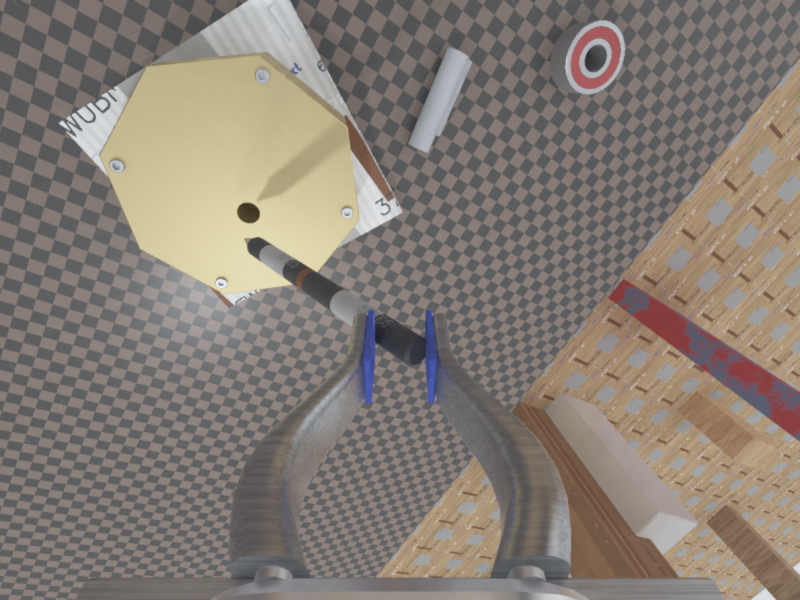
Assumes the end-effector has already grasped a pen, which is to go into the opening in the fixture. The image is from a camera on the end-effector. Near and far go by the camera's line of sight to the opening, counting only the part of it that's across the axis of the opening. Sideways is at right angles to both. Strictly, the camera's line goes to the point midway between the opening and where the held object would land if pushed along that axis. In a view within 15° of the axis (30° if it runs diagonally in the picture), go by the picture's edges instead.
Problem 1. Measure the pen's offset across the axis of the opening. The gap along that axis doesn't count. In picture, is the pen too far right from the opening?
Yes
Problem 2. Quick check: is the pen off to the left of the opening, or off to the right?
It's off to the right.
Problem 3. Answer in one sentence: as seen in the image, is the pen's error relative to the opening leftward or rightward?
Its error is rightward.
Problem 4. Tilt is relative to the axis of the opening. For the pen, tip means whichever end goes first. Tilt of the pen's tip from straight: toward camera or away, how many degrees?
Away, 18°
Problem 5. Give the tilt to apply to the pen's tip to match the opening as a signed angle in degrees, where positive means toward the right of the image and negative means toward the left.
+25°
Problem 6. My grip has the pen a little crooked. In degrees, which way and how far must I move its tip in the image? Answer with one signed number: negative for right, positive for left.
-25°
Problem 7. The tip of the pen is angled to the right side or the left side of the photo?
It is angled to the left side.
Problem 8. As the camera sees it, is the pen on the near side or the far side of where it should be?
the far side
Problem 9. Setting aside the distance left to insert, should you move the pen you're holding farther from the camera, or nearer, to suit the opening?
Nearer
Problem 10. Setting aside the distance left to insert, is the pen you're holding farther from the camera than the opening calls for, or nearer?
Farther
